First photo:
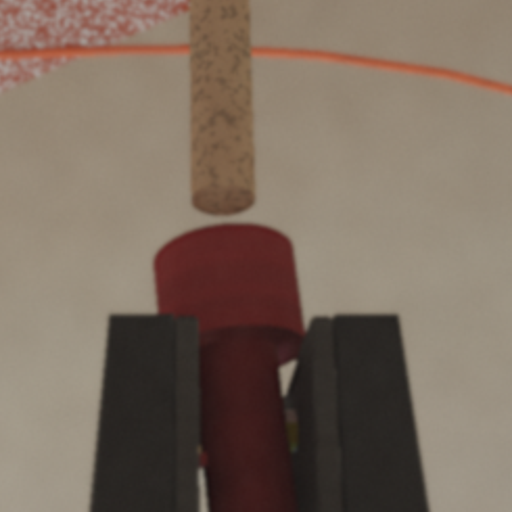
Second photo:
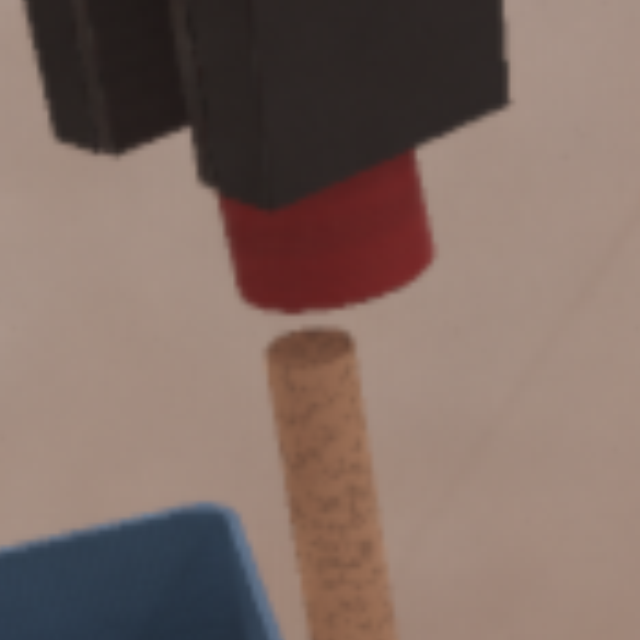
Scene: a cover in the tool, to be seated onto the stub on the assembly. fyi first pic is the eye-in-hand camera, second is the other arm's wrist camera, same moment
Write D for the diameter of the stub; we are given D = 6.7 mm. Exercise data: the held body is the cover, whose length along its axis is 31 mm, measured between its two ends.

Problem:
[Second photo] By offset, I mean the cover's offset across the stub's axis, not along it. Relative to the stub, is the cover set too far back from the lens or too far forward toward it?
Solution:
Too far back from the lens, 2.2 mm.
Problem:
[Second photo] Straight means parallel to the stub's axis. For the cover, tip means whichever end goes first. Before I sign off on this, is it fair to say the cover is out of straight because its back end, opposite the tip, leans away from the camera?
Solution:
Yes
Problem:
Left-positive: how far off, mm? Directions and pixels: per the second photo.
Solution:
-2.9 mm
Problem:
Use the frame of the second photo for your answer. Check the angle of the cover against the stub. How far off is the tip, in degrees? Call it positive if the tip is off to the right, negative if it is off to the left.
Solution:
+3.0°
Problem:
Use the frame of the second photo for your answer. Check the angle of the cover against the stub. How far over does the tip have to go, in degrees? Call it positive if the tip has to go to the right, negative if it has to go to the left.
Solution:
-3.0°
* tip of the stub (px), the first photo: [223, 200]
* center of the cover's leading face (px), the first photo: [222, 255]
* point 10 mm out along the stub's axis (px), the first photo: [225, 289]
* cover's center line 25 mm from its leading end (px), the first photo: [249, 486]
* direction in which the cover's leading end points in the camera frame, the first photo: [-0.09, -0.95, 0.31]
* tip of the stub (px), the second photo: [309, 347]
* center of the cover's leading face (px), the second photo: [337, 274]
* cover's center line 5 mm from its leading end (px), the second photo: [323, 210]
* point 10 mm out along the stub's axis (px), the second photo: [289, 221]
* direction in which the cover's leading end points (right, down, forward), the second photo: [0.19, 0.95, 0.23]
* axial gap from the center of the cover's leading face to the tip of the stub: 4.4 mm
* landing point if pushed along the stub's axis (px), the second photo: [345, 328]
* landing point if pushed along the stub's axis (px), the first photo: [222, 217]
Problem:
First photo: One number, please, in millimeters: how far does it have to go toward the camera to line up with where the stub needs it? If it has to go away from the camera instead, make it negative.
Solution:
+3.6 mm
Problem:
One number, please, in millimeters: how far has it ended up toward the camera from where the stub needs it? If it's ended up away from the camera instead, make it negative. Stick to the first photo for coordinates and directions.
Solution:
-3.6 mm
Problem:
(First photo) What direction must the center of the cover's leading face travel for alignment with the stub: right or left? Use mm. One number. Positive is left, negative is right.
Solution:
-0.2
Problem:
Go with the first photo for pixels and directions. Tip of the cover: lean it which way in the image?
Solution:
Right
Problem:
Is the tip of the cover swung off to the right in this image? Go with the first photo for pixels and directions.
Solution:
No.
